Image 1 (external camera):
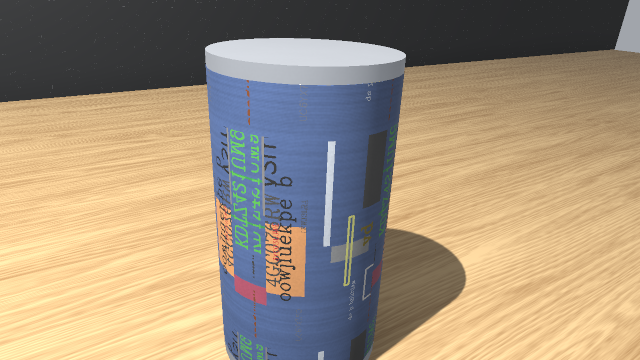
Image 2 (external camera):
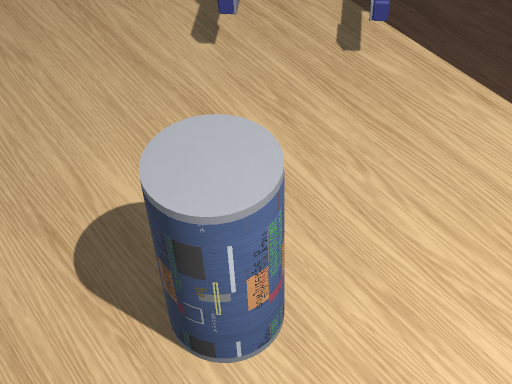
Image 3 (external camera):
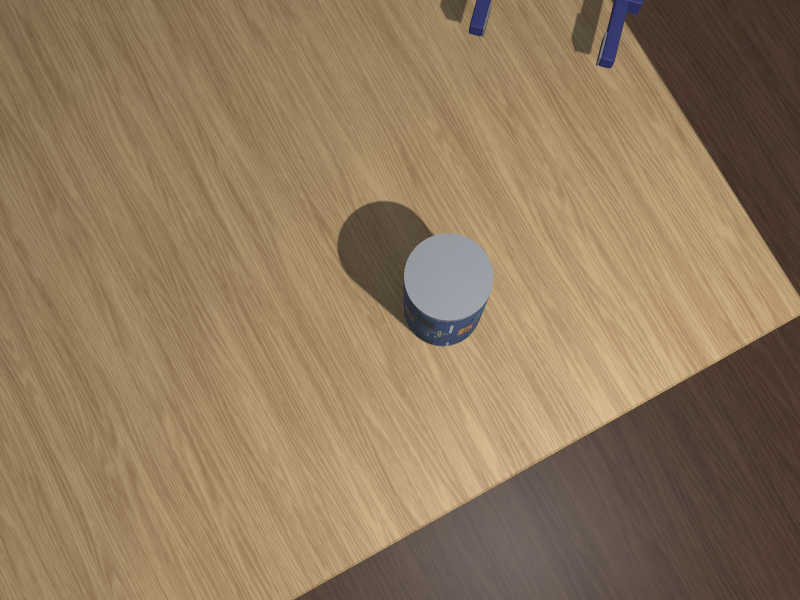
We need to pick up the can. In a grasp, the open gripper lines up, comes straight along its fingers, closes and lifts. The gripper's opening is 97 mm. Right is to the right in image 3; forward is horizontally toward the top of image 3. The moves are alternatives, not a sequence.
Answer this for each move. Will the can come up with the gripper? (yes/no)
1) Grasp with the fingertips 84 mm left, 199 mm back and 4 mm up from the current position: yes
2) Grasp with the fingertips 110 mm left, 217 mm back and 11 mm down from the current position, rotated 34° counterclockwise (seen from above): no
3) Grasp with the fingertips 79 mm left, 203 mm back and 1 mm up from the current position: yes
